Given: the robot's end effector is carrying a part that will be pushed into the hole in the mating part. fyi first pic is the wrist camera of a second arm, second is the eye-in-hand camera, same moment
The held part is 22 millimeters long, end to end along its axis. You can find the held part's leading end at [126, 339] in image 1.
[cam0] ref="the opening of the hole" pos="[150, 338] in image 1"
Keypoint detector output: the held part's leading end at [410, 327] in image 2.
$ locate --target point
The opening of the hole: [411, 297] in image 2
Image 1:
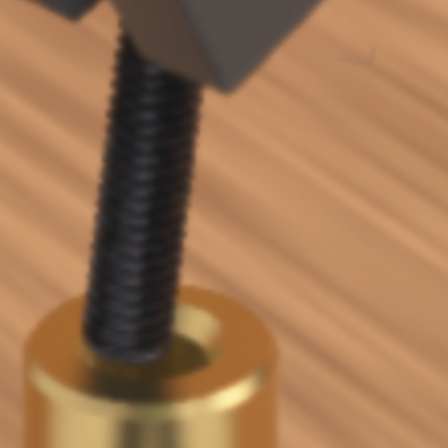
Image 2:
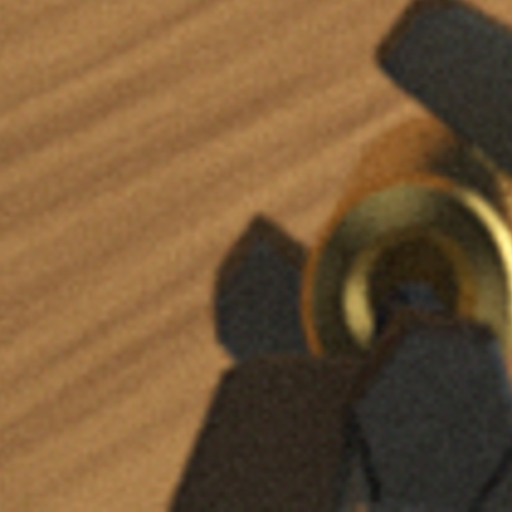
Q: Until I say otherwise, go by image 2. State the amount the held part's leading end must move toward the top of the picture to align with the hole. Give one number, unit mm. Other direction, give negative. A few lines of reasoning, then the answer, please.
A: Tip at [410, 327], hole at [411, 297]
Gap along the axis ≈ 0.4 mm
Pushed straight in, it lands at [410, 326]
Its miss has a component of 28.7 px toward the bottom of the picture
Scale that way ≈ 22.85 px/mm
Offset = 28.7 / 22.85 = 1.3 mm
So: 1.3
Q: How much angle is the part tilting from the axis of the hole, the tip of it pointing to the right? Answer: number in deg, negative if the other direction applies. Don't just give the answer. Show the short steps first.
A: Tip at [410, 327]
20 mm back along its center line: [434, 412]
If it were straight, that would be at [383, 455]
The difference has a component of 51.0 px to the right
At about 26.04 px/mm, that's 51.0 / 26.04 = 2.0 mm
Its rear end leans asin(2.0 / 20) = 6° that way, so its tip points to the left
So: -6
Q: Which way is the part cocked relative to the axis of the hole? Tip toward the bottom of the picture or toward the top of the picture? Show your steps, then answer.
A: Tip at [410, 327]
20 mm back along its center line: [434, 412]
If it were straight, that would be at [383, 455]
The difference has a component of 41.8 px toward the top of the picture
At about 29.9 px/mm, that's 41.8 / 29.9 = 1.4 mm
Its rear end leans asin(1.4 / 20) = 4° that way, so its tip points toward the bottom of the picture
So: down
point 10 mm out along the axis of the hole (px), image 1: [152, 107]
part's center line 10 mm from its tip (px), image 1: [154, 109]
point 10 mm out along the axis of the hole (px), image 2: [400, 349]
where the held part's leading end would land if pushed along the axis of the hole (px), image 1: [126, 347]
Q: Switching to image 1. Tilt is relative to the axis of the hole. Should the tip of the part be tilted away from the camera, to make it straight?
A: No
